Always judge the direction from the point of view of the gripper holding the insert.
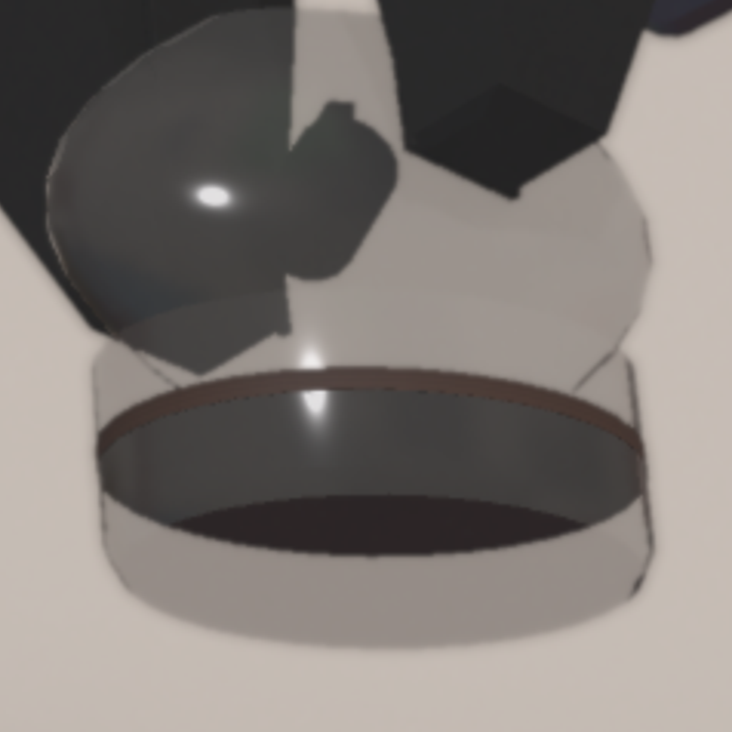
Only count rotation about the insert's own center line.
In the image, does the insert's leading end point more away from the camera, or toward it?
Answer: toward
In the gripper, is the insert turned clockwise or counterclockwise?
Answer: clockwise
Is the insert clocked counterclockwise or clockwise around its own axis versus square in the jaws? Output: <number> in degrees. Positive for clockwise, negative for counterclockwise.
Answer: 29
